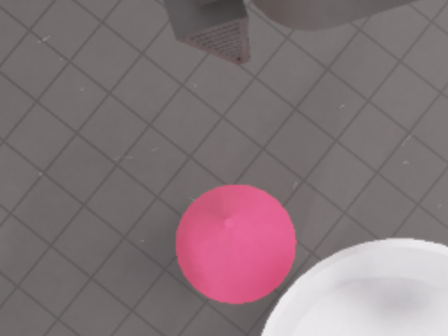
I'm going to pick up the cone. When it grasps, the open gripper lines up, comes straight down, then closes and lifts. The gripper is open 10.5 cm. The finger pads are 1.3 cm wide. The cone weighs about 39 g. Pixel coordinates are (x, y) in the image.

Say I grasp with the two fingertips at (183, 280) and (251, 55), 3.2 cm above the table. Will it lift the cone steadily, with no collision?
No.
